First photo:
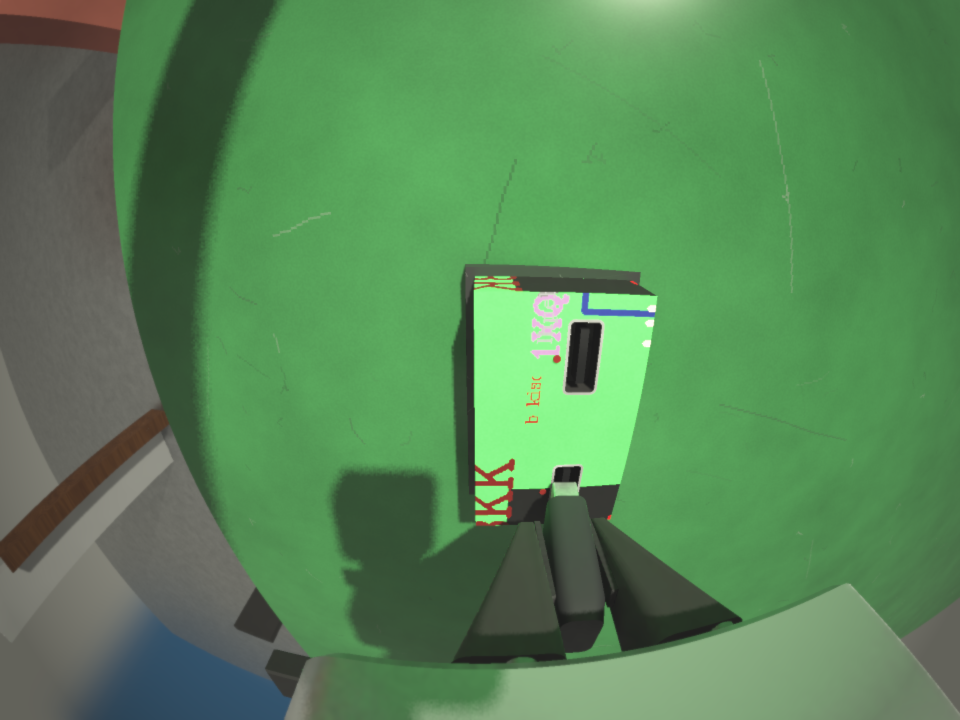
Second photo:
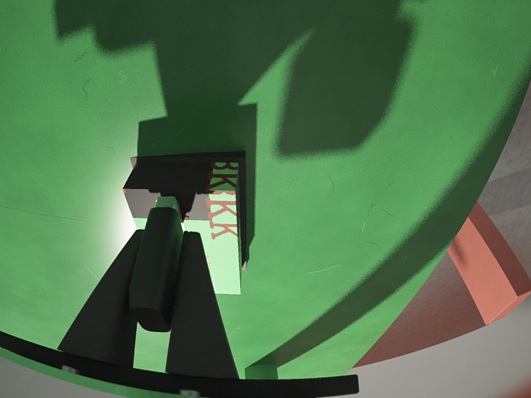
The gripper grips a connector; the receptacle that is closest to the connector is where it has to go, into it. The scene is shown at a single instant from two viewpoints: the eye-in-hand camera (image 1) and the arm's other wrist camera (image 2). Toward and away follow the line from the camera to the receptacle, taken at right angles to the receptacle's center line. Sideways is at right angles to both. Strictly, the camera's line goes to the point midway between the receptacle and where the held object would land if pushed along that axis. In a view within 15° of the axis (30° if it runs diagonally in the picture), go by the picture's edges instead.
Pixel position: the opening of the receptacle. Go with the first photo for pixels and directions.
(564, 490)

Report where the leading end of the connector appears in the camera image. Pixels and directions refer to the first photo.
(560, 503)

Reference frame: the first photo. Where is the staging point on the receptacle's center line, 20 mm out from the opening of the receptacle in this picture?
(576, 539)

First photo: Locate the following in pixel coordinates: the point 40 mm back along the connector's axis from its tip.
(575, 617)

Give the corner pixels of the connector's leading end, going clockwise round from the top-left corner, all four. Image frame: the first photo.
(552, 481), (576, 481), (568, 523), (546, 523)

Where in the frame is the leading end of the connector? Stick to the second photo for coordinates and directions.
(170, 213)

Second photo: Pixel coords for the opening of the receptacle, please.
(171, 217)

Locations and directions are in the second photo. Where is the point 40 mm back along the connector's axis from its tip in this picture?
(153, 304)

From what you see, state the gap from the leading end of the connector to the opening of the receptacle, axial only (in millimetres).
1.8 mm

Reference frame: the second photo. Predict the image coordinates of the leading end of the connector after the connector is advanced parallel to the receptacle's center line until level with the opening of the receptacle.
(171, 210)

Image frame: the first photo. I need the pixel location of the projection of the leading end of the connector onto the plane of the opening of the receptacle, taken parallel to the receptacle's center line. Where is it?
(560, 499)

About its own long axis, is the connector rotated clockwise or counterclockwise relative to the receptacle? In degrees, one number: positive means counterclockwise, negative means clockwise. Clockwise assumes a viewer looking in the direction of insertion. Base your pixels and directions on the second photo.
0

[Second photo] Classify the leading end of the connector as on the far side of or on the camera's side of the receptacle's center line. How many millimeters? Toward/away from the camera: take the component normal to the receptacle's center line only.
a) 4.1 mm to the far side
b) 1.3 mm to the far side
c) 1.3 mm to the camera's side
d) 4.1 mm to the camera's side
d

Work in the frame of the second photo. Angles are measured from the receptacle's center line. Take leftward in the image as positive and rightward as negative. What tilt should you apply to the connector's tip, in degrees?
-3°

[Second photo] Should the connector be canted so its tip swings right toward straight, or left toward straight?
Right

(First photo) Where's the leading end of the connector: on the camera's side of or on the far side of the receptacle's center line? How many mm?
far side, 3.6 mm

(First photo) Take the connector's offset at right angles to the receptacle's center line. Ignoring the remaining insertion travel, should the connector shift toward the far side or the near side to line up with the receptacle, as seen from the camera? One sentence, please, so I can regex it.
It should shift toward the near side.
